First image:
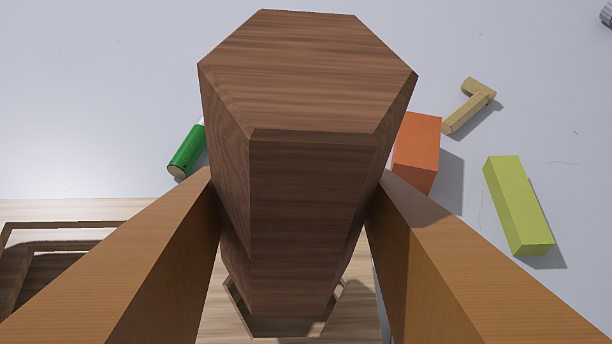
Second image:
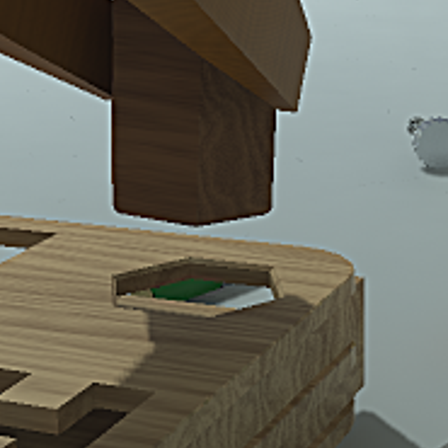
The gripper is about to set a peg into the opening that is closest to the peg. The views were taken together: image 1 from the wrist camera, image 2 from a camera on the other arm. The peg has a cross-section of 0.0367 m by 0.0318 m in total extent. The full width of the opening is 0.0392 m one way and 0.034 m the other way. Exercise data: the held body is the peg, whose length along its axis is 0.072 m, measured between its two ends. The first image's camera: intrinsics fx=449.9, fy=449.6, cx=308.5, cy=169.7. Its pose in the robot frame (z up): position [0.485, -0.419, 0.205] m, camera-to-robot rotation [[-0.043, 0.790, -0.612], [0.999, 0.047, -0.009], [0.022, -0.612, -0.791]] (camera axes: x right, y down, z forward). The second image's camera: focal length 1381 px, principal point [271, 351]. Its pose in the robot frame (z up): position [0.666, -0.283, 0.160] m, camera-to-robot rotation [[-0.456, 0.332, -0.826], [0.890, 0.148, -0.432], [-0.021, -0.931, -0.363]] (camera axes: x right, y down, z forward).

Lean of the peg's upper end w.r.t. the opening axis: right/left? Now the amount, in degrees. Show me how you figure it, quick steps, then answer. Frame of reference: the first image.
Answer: Tip at [286, 262]
50 mm back along its center line: [300, 151]
If it were straight, that would be at [281, 150]
The difference has a component of 18.3 px right
At about 4.98 px/mm, that's 18.3 / 4.98 = 3.7 mm
Its upper end leans asin(3.7 / 50) = 4° that way, so its tip points left
=> right, 4°

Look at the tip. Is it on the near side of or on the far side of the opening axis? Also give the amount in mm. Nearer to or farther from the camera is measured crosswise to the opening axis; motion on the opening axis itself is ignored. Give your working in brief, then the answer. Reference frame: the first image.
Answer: The first image: tip at [286, 262], opening at [286, 283]
The second image: tip at [189, 201], opening at [196, 285]
Let g be the gap along the axis, d the offset away from the first image's camera, and s the offset to the right in the first image
s ≈ 0.3 mm
In the first image it looks 5.8 mm out along the axis: 0.4 g + 0.92 d = 5.8
In the second image it looks 17.4 mm out along the axis: 0.95 g + 0.29 d - 0.13 s = 17.4
Solving: g = 18.9 mm, d = -1.9 mm
=> near side, 1.9 mm

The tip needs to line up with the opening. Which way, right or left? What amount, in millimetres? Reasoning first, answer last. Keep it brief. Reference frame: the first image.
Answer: Tip at [286, 262], opening at [286, 283]
Gap along the axis ≈ 19.0 mm
Pushed straight in, it lands at [287, 289]
Its miss has a component of 0.8 px right
Scale that way ≈ 3.1 px/mm
Offset = 0.8 / 3.1 = 0.3 mm
=> left, 0.3 mm
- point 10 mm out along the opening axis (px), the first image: [285, 269]
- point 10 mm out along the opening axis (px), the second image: [194, 240]
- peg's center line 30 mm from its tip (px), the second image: [193, 56]
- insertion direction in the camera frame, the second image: [0.02, 0.93, 0.36]
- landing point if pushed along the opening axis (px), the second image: [193, 288]
